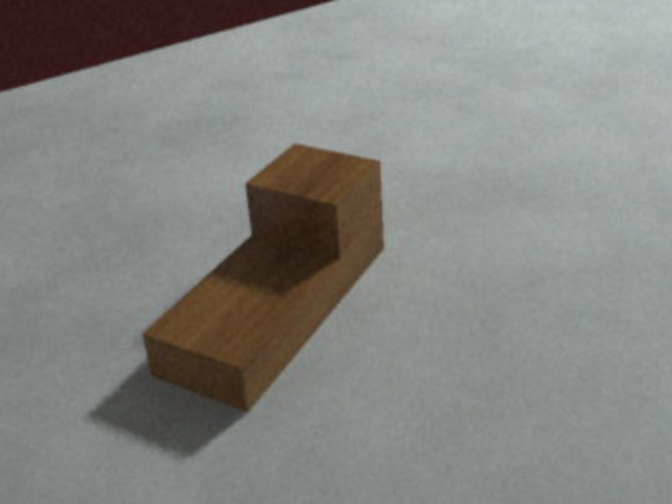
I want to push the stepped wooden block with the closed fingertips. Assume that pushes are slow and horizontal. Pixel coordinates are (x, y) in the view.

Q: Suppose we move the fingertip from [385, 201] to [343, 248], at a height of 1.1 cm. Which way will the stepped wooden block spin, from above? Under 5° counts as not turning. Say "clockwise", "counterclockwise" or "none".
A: clockwise
